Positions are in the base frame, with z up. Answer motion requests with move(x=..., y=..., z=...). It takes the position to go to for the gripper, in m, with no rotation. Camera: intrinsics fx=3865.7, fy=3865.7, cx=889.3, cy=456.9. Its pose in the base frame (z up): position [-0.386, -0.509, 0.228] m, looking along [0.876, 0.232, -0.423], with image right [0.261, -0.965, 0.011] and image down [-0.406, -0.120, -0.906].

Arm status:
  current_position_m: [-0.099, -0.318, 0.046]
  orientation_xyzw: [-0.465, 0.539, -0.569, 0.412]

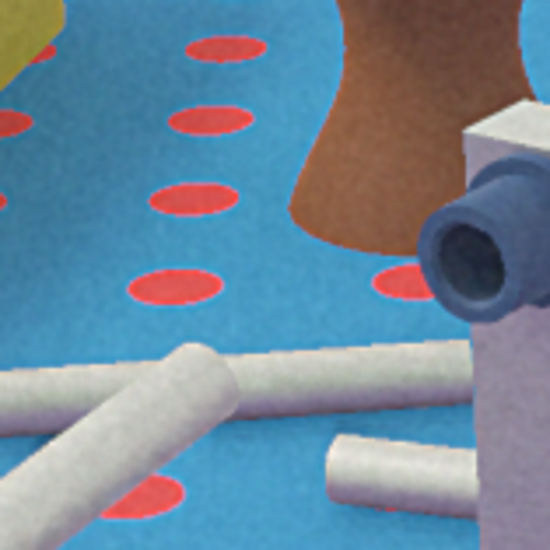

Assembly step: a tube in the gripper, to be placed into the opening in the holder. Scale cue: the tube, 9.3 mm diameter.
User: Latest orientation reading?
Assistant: [-0.465, 0.539, -0.569, 0.412]
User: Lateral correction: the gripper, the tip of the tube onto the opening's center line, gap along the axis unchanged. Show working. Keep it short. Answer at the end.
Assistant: Now at [-0.099, -0.318, 0.046]
Move by [-0.002, -0.009, 0.003]
x: -0.099 - 0.002 = -0.101
y: -0.318 - 0.009 = -0.327
z: 0.046 + 0.003 = 0.049
Final answer: move(x=-0.101, y=-0.327, z=0.049)
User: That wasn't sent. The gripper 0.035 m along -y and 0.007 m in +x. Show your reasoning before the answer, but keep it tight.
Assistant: Now at [-0.099, -0.318, 0.046]
Move by [0.007, -0.035, 0.000]
x: -0.099 + 0.007 = -0.092
y: -0.318 - 0.035 = -0.353
z: 0.046 + 0.000 = 0.046
Final answer: move(x=-0.092, y=-0.353, z=0.046)
